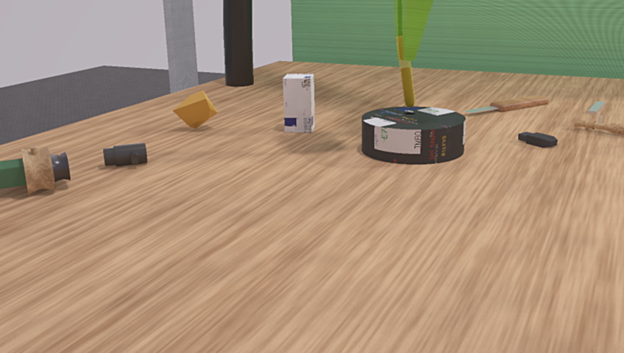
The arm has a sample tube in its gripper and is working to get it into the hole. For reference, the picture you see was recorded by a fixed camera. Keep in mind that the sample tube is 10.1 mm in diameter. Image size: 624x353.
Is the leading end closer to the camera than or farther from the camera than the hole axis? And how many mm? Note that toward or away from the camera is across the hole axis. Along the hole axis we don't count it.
Unclear from this view: somewhere between 13.0 mm closer and 4.0 mm farther. I'd look again from closer, or from another side.
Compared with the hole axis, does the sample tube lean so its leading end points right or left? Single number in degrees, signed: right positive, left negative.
8
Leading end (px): [410, 108]
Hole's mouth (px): [409, 113]
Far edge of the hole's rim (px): [409, 112]
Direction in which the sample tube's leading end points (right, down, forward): [0.16, 0.95, 0.27]
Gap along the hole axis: 6.7 mm
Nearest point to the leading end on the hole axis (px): [409, 106]
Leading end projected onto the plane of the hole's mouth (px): [410, 115]
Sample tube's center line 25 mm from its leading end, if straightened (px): [411, 80]
